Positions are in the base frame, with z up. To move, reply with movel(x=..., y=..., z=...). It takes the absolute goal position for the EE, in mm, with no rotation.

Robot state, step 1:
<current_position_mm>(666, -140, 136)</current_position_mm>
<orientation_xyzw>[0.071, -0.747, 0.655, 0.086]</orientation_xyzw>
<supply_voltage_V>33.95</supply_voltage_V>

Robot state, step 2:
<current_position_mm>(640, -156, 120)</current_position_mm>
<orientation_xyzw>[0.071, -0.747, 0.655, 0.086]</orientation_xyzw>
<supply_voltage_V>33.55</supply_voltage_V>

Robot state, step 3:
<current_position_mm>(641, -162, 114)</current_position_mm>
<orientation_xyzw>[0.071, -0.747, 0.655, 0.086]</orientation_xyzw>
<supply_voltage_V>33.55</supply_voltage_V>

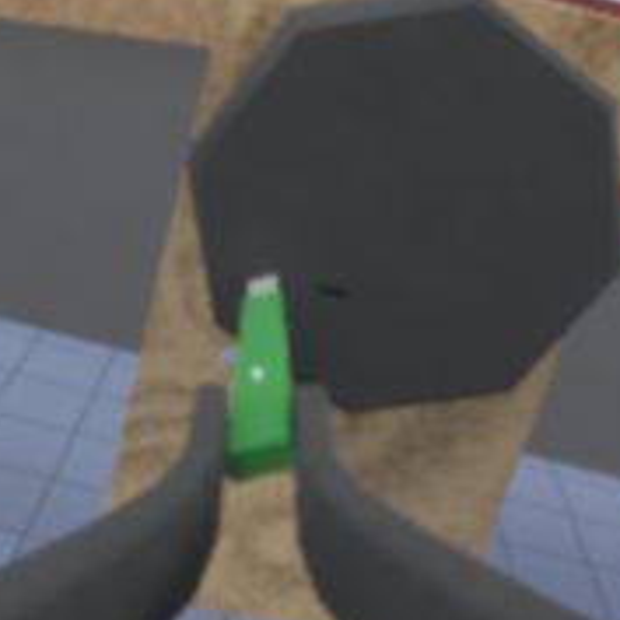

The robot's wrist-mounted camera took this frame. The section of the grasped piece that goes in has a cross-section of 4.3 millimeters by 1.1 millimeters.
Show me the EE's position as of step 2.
(640, -156, 120)
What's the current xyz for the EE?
(641, -162, 114)
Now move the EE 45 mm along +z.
movel(x=641, y=-162, z=159)
